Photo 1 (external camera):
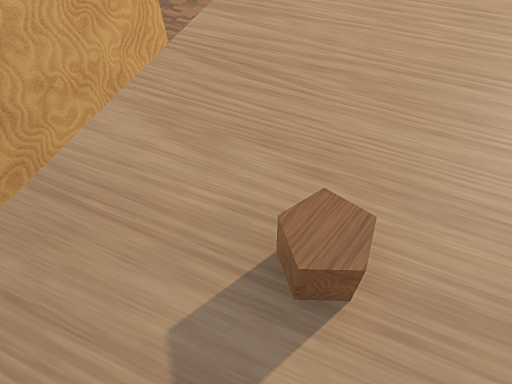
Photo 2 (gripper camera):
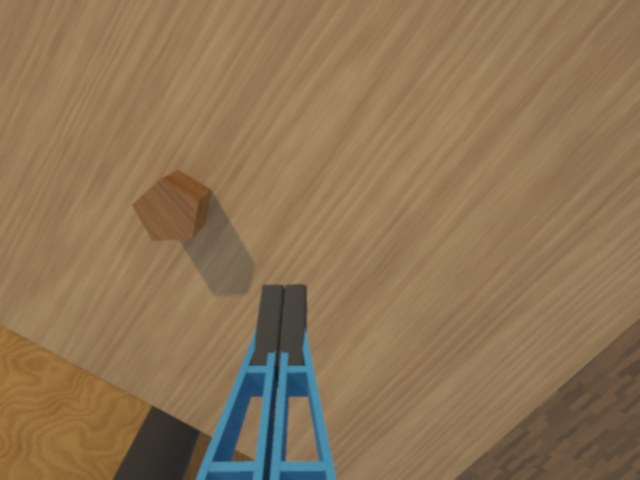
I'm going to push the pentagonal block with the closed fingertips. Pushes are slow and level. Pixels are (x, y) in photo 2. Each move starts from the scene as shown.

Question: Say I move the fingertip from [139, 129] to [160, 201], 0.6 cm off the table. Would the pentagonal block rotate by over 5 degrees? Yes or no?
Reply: Yes

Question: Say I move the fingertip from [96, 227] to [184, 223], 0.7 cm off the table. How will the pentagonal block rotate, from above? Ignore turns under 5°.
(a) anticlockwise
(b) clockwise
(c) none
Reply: a

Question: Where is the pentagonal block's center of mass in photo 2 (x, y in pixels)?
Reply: [175, 206]

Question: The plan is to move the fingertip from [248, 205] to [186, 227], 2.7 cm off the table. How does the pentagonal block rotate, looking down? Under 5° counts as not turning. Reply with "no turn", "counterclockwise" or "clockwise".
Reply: clockwise

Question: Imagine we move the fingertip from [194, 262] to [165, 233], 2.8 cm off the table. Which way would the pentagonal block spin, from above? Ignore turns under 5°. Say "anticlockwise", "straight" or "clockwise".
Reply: clockwise

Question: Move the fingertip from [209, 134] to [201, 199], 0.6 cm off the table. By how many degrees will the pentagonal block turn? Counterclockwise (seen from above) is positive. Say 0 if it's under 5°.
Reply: -46
